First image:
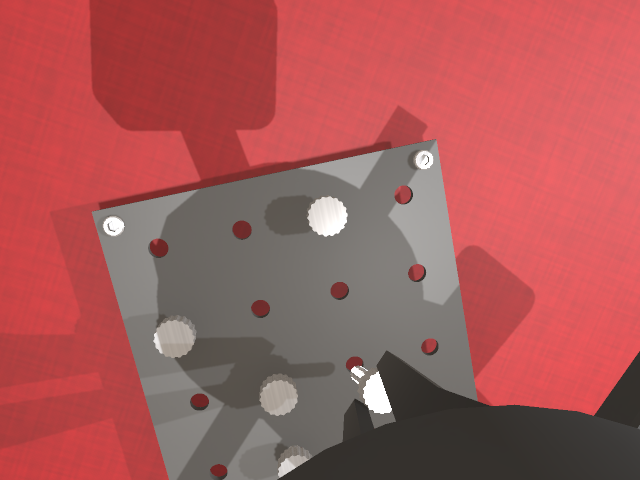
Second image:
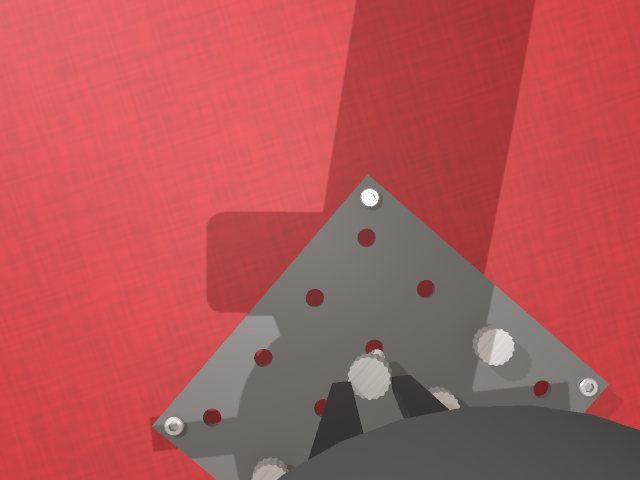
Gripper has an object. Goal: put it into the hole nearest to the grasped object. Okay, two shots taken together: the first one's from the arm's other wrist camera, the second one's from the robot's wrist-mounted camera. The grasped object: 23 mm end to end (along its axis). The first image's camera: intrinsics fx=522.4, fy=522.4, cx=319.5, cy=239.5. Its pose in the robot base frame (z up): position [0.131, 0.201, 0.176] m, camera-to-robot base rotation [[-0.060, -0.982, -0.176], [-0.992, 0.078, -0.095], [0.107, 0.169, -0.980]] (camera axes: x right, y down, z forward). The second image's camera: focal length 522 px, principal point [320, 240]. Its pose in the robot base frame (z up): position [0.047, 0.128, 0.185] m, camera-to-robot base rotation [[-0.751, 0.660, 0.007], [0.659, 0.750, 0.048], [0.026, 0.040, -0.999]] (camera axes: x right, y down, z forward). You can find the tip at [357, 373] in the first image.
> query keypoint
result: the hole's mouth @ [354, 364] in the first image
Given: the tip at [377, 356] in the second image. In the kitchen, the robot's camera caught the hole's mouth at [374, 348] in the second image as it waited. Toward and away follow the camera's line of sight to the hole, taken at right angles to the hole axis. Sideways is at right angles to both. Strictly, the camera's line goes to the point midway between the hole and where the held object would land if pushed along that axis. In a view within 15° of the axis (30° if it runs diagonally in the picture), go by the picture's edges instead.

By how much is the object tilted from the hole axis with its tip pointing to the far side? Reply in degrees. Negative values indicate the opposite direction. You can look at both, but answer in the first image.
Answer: 7
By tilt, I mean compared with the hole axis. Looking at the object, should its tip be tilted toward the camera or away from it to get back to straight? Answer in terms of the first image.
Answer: toward
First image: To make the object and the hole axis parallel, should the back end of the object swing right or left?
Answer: left
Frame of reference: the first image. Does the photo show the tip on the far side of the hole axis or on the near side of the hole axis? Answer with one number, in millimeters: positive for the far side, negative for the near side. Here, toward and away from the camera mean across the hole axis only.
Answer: -1
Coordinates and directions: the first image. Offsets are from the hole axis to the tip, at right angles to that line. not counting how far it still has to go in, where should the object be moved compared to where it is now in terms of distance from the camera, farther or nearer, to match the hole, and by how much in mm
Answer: farther, 1 mm
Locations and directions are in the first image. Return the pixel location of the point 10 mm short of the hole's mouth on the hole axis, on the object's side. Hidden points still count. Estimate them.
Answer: [360, 377]
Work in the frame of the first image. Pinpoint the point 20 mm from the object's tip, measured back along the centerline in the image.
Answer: [379, 389]
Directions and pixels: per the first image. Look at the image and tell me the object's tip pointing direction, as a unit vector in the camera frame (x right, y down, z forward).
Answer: [-0.24, 0.02, 0.97]
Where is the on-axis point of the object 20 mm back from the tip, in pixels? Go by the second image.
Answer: [370, 375]
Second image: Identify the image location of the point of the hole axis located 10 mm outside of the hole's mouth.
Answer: [378, 356]
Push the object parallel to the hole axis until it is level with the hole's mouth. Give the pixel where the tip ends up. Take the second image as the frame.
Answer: [374, 350]
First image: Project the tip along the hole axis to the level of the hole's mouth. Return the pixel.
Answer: [353, 363]
